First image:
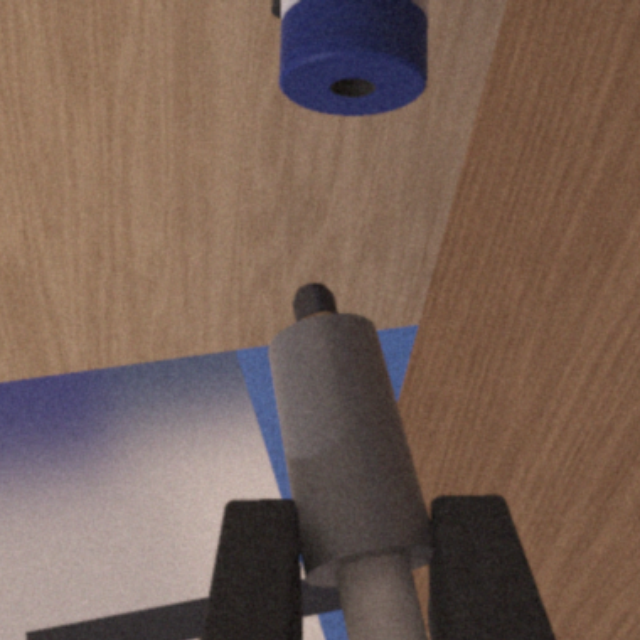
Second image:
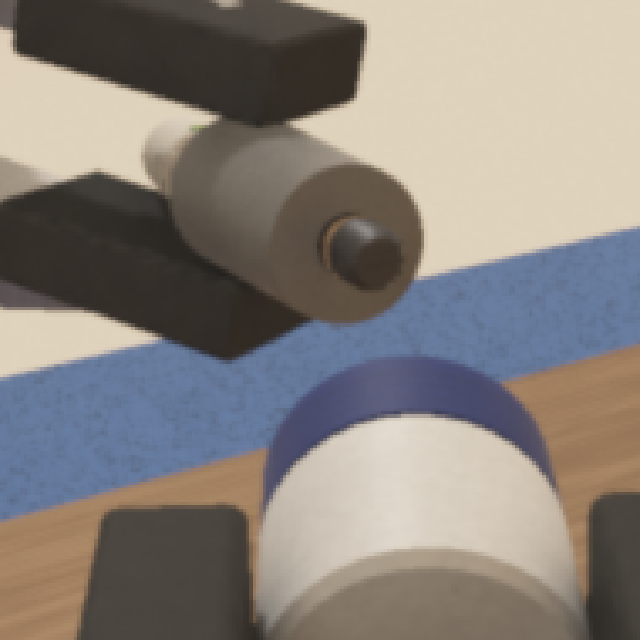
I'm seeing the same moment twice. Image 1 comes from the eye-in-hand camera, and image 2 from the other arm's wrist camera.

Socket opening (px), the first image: (352, 87)
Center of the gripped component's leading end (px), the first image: (311, 291)
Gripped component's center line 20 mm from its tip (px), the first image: (345, 444)
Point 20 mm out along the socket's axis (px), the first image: (348, 246)
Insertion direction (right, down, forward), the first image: [0.03, -0.99, 0.10]
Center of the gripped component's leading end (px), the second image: (379, 262)
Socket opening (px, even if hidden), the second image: (407, 483)
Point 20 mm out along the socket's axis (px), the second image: (395, 351)
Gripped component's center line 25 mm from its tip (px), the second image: (276, 206)
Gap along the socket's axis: 26.0 mm
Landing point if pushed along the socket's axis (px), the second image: (392, 418)
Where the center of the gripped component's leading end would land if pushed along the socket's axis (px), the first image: (317, 81)
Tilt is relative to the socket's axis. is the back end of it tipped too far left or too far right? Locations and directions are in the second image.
left
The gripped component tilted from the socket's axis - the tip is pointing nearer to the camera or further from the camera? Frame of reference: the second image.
Nearer
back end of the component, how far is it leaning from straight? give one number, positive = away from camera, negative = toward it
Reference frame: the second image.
+8°
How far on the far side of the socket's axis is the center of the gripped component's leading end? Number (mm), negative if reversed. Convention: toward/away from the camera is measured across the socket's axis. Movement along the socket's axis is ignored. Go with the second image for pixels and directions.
-4.7
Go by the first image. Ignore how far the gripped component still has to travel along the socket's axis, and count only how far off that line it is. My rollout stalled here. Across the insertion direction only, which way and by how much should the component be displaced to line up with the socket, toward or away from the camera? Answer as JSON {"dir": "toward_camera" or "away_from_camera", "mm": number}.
{"dir": "away_from_camera", "mm": 1.7}
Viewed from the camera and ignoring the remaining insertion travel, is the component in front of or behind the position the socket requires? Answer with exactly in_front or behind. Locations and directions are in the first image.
in_front
